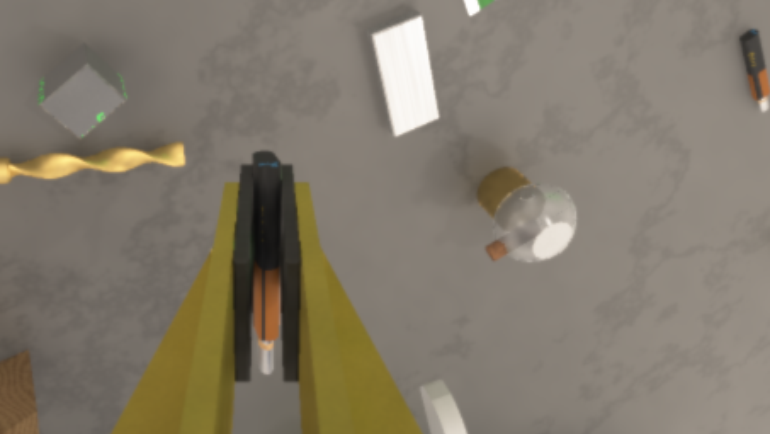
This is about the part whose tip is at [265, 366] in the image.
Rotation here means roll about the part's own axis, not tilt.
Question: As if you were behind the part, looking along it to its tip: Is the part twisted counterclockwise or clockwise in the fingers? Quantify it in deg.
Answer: 17° counterclockwise
